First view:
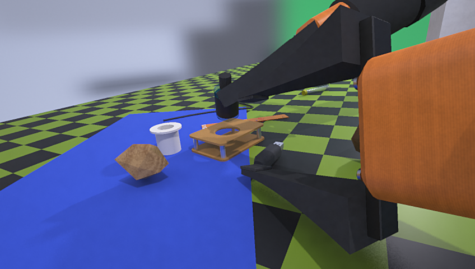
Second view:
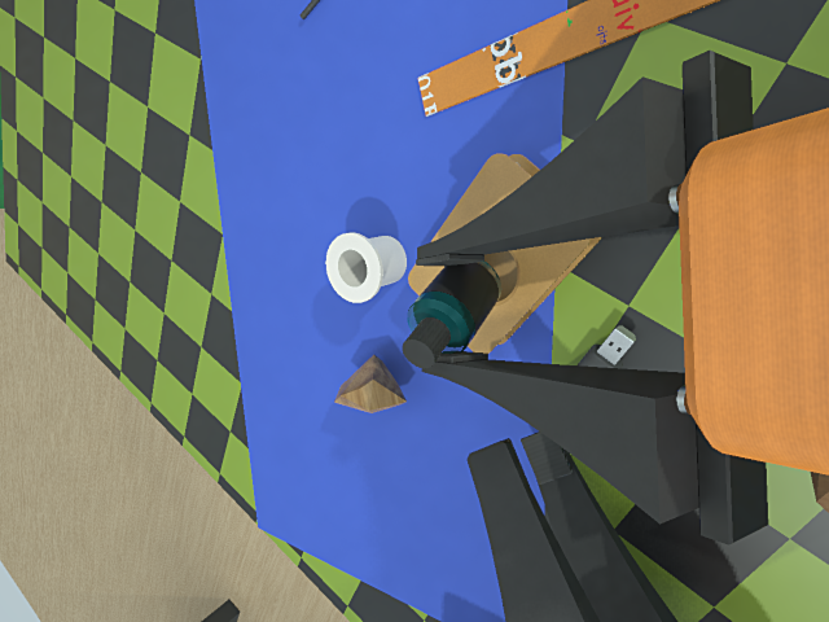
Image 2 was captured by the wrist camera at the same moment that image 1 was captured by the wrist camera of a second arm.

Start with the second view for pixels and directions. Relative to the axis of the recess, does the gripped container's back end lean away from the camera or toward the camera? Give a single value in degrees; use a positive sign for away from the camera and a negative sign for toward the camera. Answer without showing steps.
+6
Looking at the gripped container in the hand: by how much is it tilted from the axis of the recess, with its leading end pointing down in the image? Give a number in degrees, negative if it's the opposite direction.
-20
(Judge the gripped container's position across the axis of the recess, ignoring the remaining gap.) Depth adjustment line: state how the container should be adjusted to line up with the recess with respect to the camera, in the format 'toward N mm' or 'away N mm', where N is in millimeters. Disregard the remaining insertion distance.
away 2.2 mm
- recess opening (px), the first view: [226, 130]
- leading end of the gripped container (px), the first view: [227, 115]
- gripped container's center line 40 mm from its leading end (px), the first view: [225, 80]
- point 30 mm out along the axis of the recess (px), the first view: [224, 102]
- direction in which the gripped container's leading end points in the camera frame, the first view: [0.03, 0.76, 0.65]
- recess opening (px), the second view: [487, 272]
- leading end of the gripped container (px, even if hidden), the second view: [474, 279]
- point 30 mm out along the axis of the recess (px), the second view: [449, 287]
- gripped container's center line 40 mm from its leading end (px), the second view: [425, 344]
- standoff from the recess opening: 15.8 mm
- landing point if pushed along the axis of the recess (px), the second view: [492, 272]
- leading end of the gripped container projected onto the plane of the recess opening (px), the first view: [229, 130]
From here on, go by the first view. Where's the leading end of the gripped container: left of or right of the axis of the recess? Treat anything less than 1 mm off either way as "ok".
right
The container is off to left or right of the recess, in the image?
Right
